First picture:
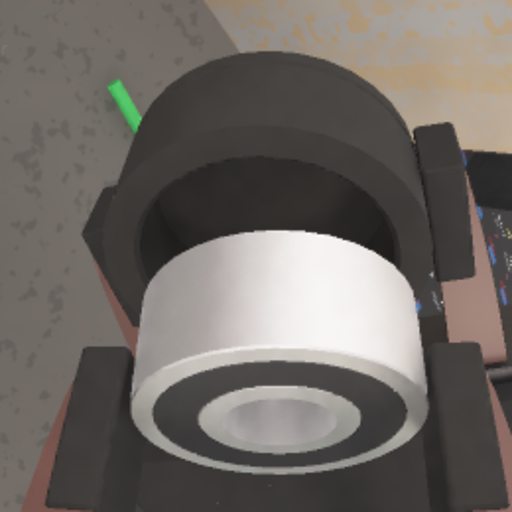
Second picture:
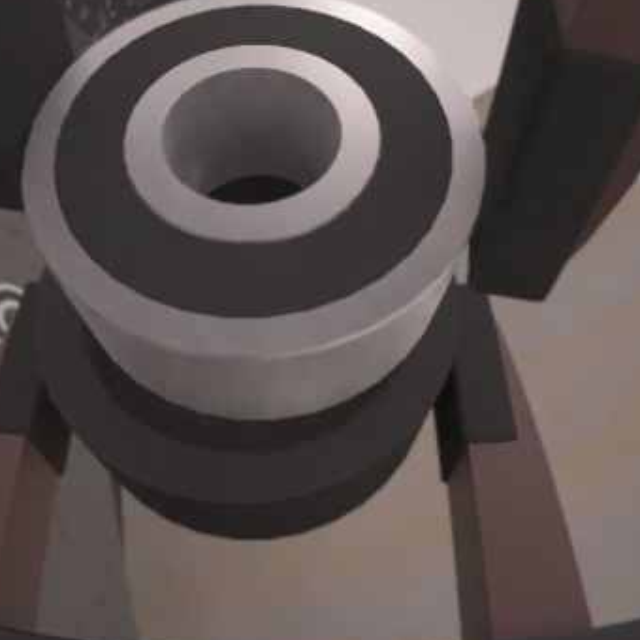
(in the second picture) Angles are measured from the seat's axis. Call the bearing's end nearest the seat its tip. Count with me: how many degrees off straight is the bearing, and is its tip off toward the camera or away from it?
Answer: 7 degrees, away from the camera.

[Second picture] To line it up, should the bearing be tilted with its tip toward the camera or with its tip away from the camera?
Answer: Tilt it 7° with its tip toward the camera.

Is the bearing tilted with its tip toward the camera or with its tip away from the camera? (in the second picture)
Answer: It's tilted 7° with its tip away from the camera.

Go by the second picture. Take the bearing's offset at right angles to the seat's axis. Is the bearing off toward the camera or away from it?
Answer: toward

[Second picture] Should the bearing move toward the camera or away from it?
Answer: away

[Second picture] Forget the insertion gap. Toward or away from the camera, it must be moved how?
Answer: Away from the camera

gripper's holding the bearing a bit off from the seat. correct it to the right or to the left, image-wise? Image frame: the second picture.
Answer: to the left

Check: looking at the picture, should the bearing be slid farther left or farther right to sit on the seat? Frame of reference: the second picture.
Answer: Farther left
